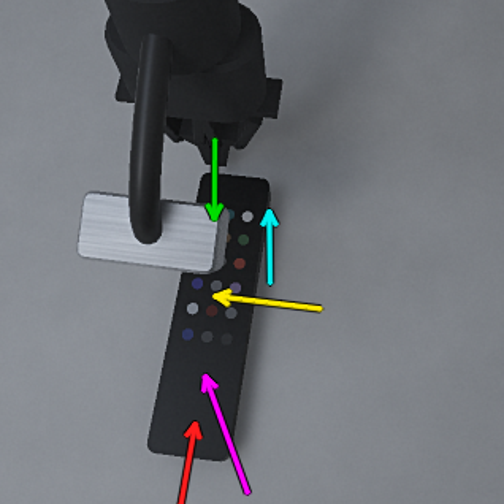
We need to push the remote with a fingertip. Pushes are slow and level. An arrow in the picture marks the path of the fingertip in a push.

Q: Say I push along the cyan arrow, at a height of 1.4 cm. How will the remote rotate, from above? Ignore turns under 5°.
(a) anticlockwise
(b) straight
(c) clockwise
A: b
